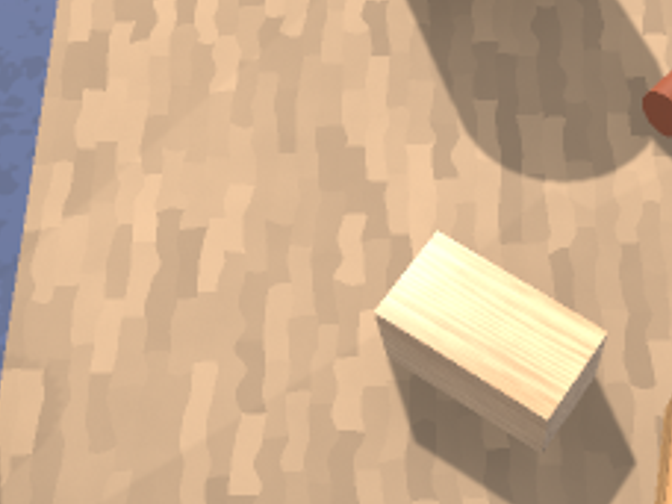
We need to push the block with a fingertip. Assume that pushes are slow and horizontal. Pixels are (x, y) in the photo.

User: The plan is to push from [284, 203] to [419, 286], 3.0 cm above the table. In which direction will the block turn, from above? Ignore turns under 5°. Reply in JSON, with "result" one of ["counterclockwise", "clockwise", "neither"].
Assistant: {"result": "neither"}
